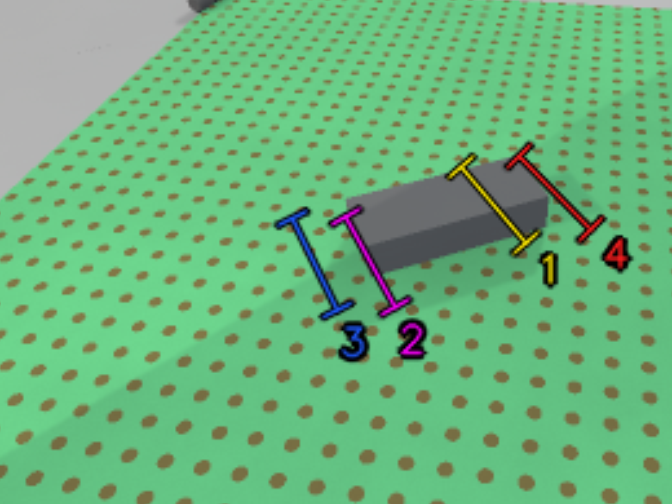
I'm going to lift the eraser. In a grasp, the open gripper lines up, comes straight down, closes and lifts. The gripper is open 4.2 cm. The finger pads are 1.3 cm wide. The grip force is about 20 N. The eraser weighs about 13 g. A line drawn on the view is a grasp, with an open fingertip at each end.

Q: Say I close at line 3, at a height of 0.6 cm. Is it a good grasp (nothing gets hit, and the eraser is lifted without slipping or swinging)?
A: No
